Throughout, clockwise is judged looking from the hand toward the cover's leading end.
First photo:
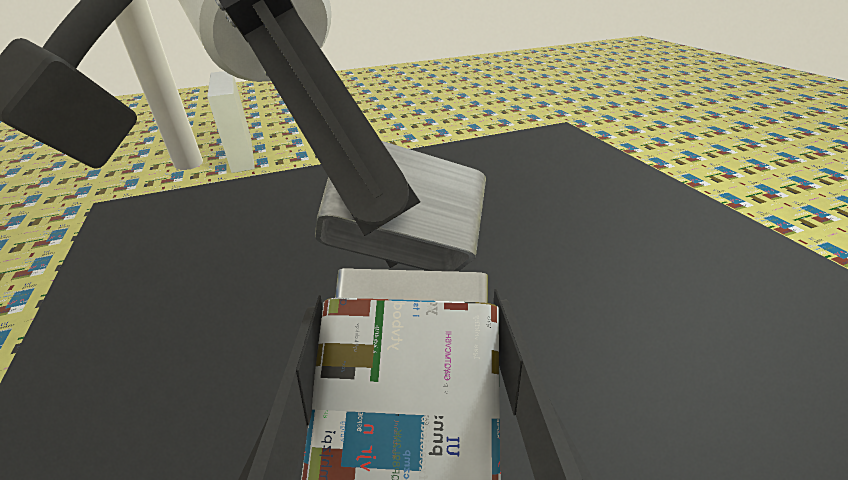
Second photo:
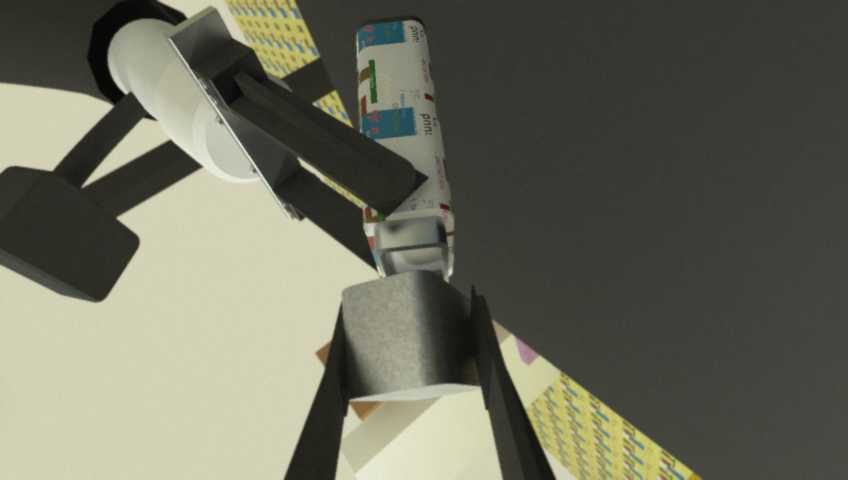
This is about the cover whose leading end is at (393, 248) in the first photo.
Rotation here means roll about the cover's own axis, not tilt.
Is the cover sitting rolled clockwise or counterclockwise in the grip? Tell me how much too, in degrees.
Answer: Counterclockwise, 22 degrees
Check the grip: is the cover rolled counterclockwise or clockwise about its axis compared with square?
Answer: Counterclockwise
